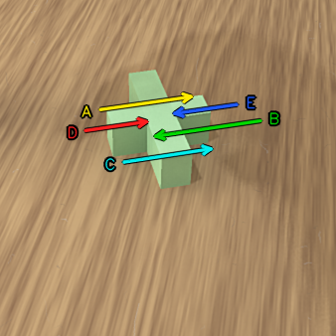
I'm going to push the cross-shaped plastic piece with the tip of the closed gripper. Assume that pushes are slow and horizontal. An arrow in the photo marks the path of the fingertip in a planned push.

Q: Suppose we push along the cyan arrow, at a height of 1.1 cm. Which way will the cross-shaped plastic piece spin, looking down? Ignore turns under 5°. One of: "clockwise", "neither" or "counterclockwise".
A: counterclockwise
